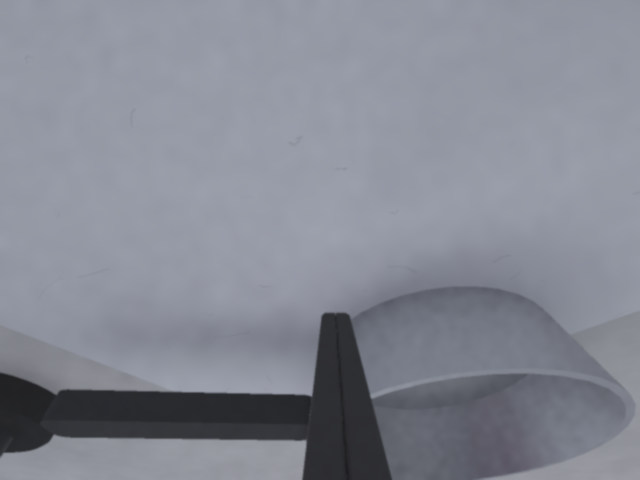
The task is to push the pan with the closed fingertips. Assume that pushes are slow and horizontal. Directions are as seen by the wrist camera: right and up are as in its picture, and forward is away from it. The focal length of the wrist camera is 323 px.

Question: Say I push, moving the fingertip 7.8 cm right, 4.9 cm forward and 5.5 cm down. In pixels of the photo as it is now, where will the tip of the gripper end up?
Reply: (495, 412)

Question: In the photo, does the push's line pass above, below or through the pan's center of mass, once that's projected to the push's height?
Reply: Above it

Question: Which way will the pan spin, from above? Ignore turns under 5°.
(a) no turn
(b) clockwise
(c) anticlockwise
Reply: b
